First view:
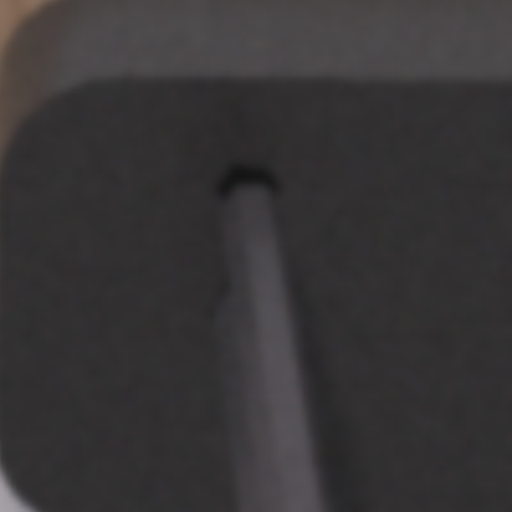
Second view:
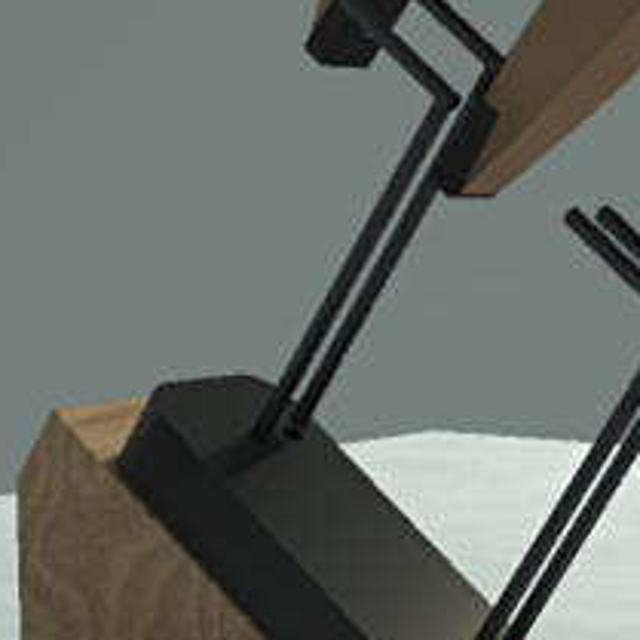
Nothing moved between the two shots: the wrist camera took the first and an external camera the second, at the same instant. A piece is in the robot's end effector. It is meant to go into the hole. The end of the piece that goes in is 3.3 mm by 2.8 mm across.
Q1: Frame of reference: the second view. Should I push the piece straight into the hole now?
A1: Yes. It's lined up and straight, so slide it straight in.

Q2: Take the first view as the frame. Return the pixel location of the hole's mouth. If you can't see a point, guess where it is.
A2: [248, 194]

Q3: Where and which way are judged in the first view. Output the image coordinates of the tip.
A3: [250, 208]

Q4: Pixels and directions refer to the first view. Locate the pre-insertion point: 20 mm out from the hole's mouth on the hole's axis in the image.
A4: [276, 369]

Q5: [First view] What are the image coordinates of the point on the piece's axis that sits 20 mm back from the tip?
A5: [278, 386]

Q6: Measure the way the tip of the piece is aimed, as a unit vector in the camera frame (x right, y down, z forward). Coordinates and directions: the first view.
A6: [0.06, -0.40, 0.91]

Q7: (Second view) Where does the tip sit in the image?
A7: [296, 424]

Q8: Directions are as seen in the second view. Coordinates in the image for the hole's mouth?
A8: [292, 432]

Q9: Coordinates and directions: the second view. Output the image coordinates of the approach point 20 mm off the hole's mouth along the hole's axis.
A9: [349, 330]

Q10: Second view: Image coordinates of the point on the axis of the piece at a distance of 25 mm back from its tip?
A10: [368, 295]

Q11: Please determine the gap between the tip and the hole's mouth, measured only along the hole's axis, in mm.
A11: 1.7

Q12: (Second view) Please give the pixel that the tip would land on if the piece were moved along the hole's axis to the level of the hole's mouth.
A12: [291, 432]

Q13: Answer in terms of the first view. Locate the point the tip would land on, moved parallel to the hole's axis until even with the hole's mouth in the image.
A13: [248, 194]
